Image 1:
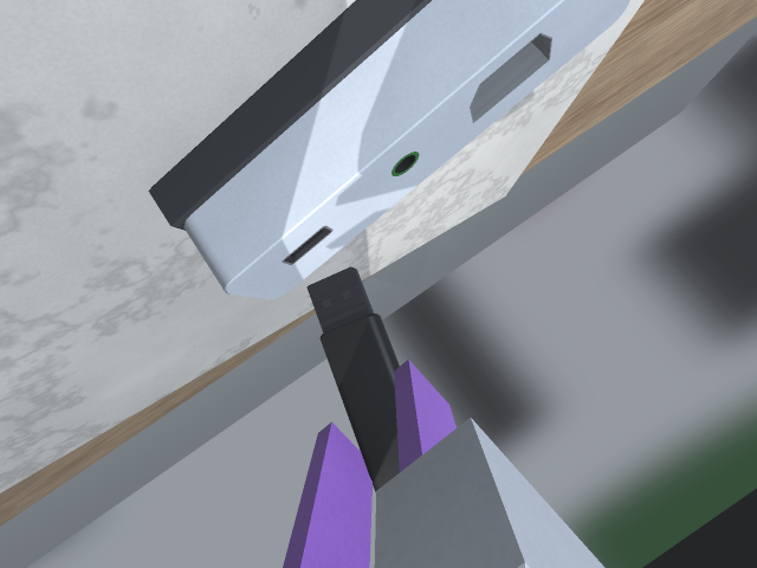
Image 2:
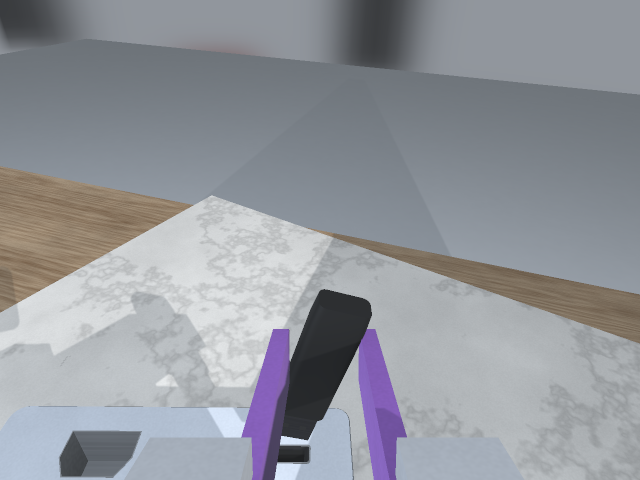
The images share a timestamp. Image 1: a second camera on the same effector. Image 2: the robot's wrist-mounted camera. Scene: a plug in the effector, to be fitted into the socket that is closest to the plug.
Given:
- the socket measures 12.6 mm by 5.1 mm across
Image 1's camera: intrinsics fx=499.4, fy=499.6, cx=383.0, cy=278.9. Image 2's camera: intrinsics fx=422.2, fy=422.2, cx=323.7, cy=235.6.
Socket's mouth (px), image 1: (307, 245)
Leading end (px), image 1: (331, 277)
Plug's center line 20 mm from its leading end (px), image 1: (361, 357)
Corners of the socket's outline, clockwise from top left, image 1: (283, 260), (323, 226), (331, 231), (292, 263)
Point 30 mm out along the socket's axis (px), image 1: (380, 348)
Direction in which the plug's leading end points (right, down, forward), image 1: [-0.36, -0.92, 0.18]
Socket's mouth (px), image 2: (288, 453)
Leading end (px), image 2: (289, 430)
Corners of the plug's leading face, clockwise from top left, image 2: (271, 420), (308, 427), (308, 441), (269, 434)
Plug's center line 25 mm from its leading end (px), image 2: (312, 378)
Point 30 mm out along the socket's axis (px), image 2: (287, 393)
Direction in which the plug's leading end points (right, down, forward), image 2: [-0.29, 0.81, 0.51]
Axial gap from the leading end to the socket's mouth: 9 mm
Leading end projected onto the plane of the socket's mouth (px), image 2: (289, 447)
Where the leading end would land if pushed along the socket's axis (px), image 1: (310, 247)
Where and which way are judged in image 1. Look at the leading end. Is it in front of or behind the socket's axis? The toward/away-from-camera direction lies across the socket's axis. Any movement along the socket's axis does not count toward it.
Behind
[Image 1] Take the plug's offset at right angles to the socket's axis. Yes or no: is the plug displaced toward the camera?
No
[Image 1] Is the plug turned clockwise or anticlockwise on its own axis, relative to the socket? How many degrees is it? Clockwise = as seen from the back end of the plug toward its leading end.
Clockwise, 1 degree
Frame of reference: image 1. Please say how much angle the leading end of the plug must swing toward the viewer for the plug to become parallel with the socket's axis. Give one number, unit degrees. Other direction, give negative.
-5
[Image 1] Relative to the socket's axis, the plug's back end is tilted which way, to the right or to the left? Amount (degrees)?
Left, 15 degrees
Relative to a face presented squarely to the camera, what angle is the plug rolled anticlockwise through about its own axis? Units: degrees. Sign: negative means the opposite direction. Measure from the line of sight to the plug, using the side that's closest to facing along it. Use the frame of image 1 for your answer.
+16
